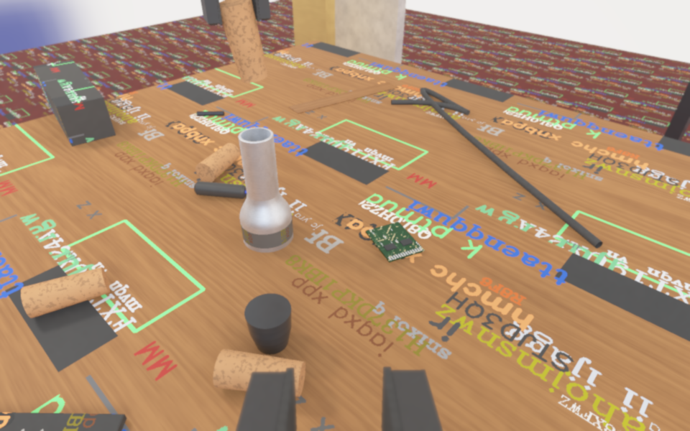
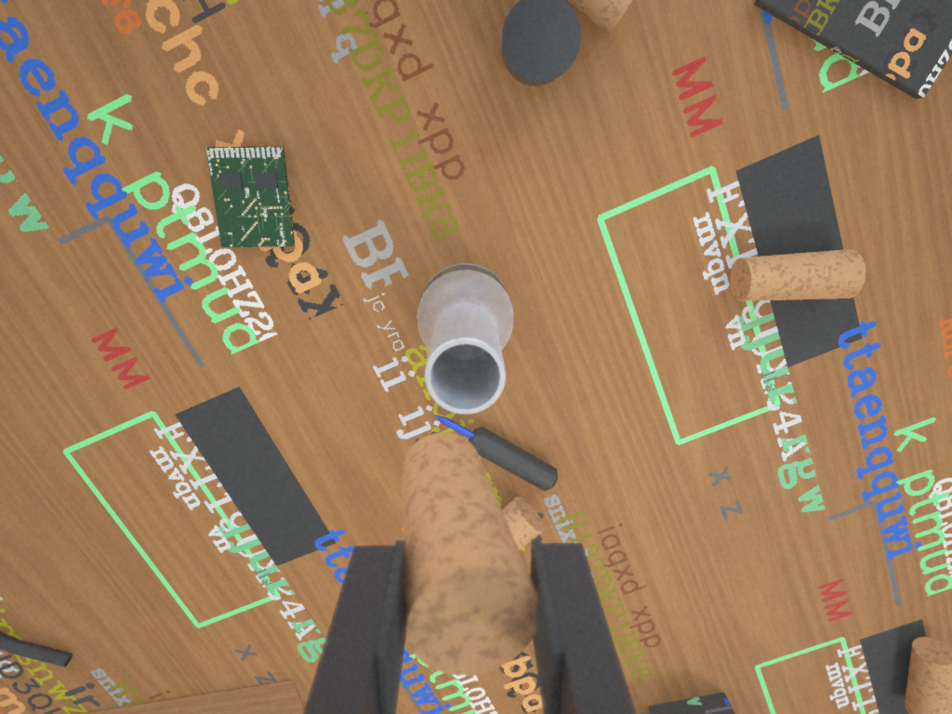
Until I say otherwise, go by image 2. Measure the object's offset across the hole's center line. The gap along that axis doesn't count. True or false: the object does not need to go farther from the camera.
True

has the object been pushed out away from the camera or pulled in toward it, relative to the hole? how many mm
pushed out away from the camera, 8.8 mm

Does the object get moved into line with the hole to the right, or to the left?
right

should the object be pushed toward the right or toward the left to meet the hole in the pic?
toward the right

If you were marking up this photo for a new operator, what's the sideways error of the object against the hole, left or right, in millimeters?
Left, 4.9 mm

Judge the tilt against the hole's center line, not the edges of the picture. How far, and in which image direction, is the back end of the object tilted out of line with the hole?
9° to the right
